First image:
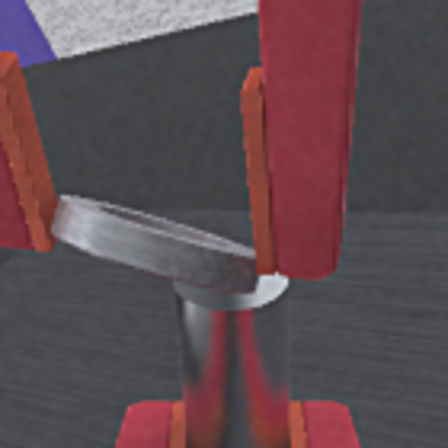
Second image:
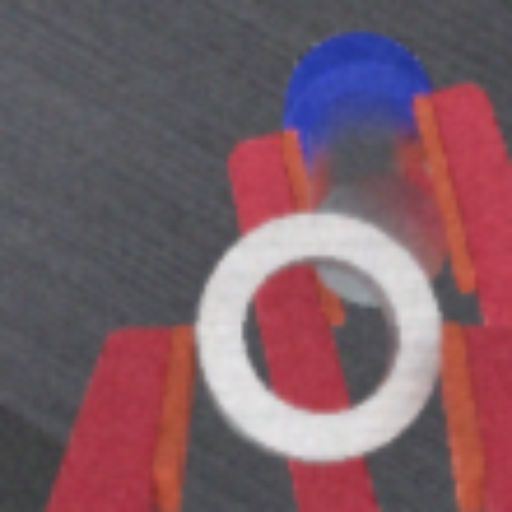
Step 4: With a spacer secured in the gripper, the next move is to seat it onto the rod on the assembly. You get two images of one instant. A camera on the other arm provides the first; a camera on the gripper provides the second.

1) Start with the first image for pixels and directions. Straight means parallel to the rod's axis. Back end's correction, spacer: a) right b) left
b
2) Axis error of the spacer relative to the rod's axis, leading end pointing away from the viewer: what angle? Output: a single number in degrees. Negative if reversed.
-26.4
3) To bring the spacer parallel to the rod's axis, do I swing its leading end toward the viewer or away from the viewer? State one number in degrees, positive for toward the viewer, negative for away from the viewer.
-26.4
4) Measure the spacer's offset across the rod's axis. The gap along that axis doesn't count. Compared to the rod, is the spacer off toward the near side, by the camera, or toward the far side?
Toward the near side, 5.7 mm.
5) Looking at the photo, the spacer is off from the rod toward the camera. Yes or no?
Yes
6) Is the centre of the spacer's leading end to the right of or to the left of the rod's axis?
Left
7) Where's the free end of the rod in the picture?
x=230, y=277
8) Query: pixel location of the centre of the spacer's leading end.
x=153, y=262
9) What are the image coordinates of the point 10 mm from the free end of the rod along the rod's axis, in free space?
x=227, y=202
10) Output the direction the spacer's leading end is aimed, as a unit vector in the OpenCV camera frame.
[-0.29, 0.94, 0.17]
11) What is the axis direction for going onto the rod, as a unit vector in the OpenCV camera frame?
[0.04, 0.80, 0.61]
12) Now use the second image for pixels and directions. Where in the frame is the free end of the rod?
x=378, y=241
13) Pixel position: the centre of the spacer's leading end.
x=313, y=341
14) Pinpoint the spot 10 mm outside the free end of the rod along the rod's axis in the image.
x=382, y=274
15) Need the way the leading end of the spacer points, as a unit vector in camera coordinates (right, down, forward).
[-0.18, 0.23, 0.96]
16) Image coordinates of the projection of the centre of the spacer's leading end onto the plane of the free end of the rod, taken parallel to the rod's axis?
x=313, y=318
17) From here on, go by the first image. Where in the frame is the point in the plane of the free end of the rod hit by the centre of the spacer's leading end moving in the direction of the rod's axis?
x=158, y=309
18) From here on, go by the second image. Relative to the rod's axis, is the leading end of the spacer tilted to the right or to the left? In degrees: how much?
Left, 13.4°
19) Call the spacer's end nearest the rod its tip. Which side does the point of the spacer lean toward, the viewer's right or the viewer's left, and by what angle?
The viewer's left, 13.4°
